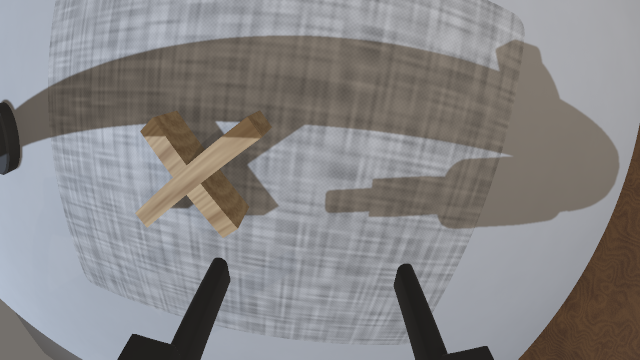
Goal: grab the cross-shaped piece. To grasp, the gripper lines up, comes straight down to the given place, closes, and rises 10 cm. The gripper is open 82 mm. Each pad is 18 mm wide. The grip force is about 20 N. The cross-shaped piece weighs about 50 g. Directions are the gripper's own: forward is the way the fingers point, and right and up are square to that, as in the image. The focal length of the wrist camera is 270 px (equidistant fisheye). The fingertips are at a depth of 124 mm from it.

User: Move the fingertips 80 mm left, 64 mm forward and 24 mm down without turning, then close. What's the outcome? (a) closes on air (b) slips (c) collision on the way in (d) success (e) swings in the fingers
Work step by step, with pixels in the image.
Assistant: Open fingertips: [165, 232] and [261, 240]
Their height above the table: 12 mm
Way in: clear.
Between the pads: nothing. They close 5 mm to the side of it.
Answer: a
